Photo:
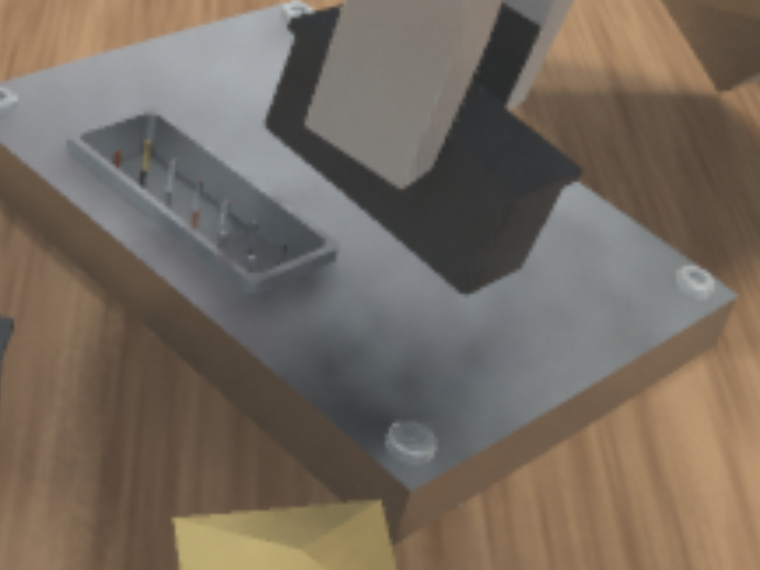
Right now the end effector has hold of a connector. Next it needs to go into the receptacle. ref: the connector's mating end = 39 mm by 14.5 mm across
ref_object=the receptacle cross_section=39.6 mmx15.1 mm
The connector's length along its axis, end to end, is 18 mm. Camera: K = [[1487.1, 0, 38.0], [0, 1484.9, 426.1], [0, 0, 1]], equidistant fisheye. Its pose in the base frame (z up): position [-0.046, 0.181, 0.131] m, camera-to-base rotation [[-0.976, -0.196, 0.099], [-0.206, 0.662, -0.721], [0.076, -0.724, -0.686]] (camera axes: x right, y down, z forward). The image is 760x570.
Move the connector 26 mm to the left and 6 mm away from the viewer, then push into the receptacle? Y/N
No. Tilt the connector's back end 8° to the left, pivoting on its leading end. Turn it 3° clockwise, as seen from its back end. Then make that move, and slide it straight in.
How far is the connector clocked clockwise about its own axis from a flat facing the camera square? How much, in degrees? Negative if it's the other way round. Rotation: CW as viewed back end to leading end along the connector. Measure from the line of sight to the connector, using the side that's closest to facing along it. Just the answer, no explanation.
27
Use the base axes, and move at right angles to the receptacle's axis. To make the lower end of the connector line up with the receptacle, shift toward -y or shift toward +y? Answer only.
-y
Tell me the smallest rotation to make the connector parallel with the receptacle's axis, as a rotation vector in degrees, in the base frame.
[2, 7, 0]
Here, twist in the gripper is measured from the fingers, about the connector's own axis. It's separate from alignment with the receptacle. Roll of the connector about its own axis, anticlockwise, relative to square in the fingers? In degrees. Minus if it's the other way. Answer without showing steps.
-10
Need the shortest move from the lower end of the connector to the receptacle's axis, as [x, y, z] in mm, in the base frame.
[26.1, -7.6, 0.0]
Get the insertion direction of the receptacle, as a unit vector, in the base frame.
[0.00, 0.00, -1.00]
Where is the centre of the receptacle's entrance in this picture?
(199, 187)
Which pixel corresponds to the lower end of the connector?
(391, 194)
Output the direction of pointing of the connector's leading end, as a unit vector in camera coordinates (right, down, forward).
[-0.19, 0.67, 0.72]
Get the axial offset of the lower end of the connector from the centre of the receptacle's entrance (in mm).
10
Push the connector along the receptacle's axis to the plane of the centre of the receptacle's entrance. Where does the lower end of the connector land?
(375, 252)
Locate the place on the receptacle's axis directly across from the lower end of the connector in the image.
(209, 129)
